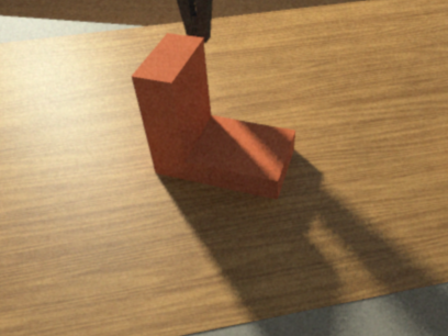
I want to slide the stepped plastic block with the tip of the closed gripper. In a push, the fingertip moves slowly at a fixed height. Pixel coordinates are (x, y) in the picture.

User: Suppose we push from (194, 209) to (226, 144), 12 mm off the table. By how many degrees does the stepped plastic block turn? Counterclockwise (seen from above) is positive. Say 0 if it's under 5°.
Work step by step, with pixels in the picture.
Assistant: In the picture, it goes mostly up.
The center of mass is at (201, 125). Projected to the push's height, it's at (204, 142).
The push's line passes right of the center of mass.
Pushing up, right of the center of mass, turns it counterclockwise.
Answer: 21
